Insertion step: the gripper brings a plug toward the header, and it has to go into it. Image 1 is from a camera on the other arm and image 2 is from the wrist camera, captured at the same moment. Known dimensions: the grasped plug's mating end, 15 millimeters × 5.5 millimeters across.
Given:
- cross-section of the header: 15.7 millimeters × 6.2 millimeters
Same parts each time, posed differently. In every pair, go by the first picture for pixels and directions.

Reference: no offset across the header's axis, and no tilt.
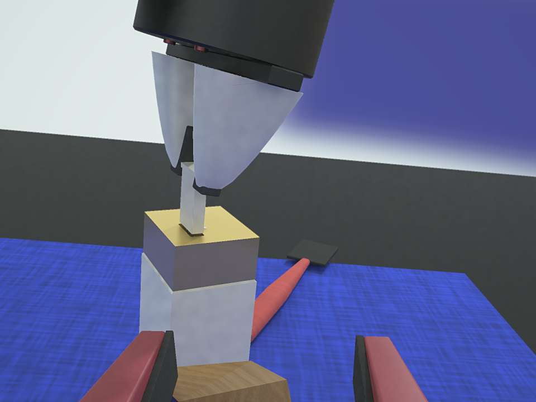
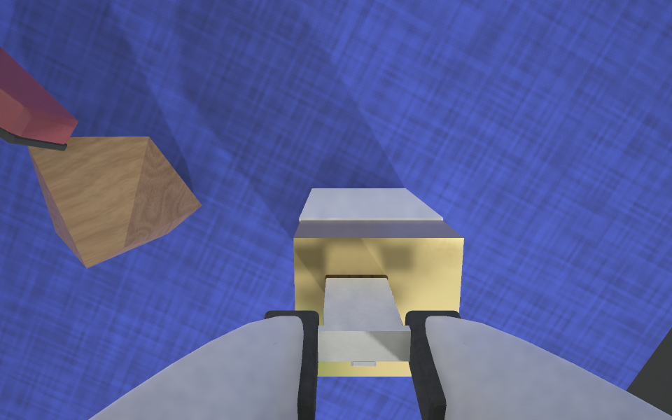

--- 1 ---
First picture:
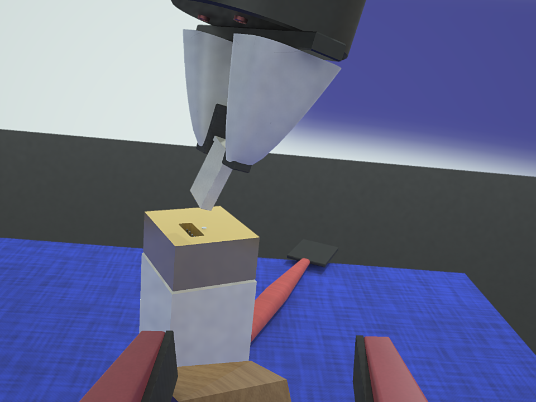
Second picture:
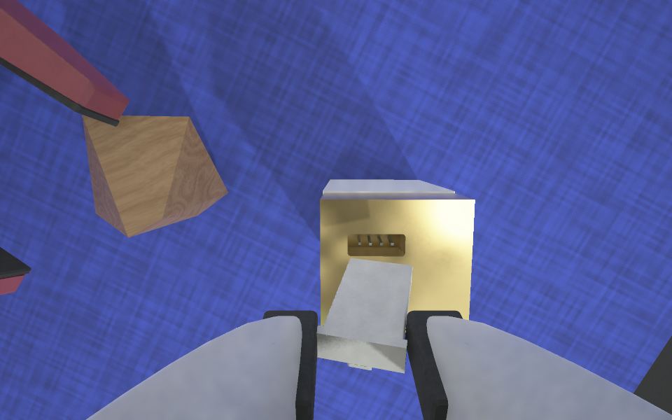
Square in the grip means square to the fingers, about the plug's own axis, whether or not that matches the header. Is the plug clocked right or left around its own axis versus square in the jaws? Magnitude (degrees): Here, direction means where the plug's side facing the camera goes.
right, 1 degree

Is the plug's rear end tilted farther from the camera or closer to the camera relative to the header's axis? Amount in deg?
closer, 6 degrees

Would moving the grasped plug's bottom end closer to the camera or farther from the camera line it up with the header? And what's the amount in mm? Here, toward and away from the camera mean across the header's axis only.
closer, 1 mm

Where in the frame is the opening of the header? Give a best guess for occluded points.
(191, 229)

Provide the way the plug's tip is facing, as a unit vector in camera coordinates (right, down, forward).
[-0.46, 0.83, 0.32]

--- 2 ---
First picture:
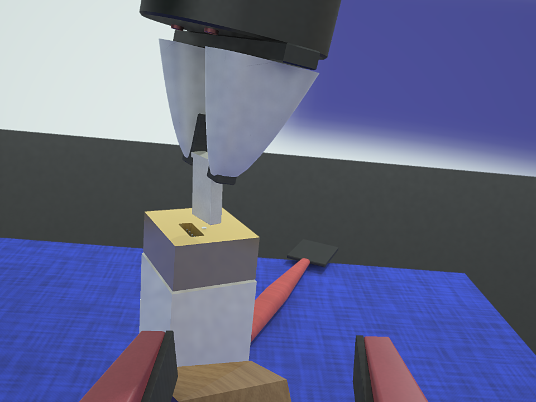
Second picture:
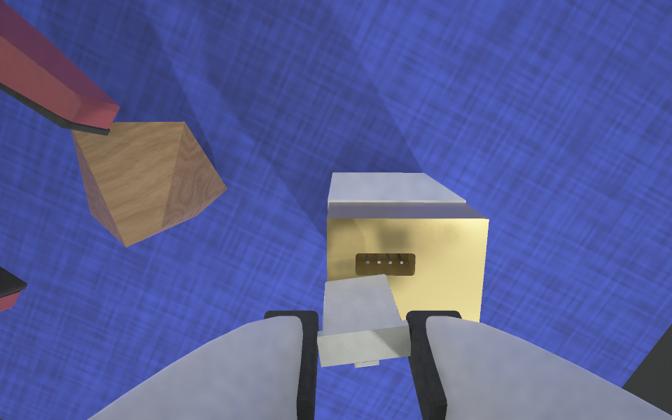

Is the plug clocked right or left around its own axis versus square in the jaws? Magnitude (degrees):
right, 8 degrees

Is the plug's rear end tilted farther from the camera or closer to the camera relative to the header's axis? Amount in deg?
0 degrees

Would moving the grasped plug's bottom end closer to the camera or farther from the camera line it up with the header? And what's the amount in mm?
farther, 6 mm

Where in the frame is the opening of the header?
(191, 229)

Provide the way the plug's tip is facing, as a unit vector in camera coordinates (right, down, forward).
[-0.06, 0.95, 0.31]

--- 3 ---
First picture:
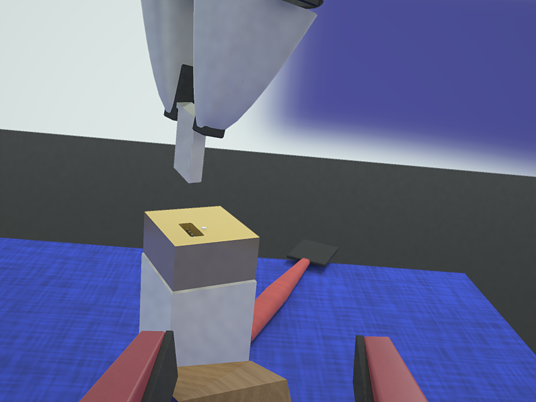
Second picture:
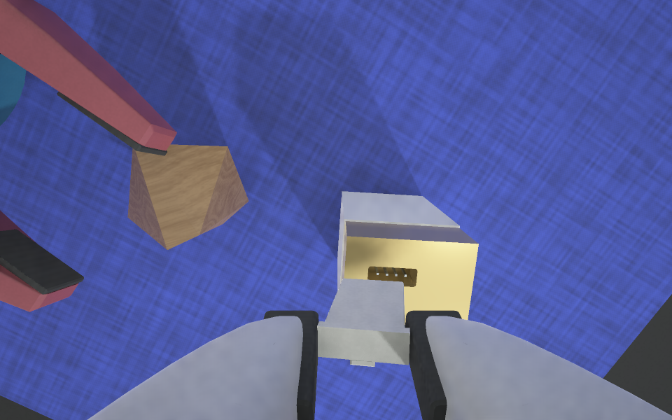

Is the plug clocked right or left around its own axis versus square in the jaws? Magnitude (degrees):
0 degrees

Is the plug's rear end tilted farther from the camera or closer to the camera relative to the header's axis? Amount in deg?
closer, 9 degrees

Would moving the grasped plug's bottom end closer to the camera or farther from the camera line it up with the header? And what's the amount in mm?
farther, 11 mm

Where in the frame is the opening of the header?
(191, 229)

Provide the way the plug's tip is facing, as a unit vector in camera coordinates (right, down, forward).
[-0.15, 0.88, 0.45]
